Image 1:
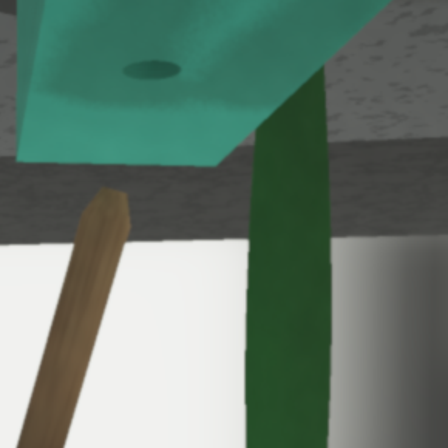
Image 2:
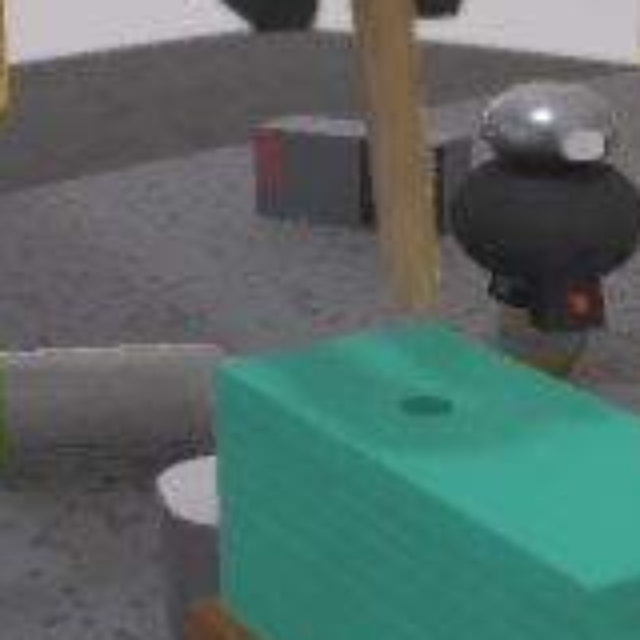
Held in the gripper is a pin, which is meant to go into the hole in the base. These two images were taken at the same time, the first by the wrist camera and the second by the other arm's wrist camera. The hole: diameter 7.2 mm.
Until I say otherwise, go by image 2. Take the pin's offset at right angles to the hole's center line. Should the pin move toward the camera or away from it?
away
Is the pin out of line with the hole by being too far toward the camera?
Yes
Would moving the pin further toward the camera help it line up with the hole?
No
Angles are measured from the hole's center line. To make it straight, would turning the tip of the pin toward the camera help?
Yes
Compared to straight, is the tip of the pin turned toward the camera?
No
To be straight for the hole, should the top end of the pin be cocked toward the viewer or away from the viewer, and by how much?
Away from the viewer, 18°
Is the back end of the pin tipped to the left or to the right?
left
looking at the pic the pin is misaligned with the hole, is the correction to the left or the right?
to the right
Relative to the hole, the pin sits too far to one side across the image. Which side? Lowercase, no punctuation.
left
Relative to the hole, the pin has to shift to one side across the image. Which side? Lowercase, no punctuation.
right
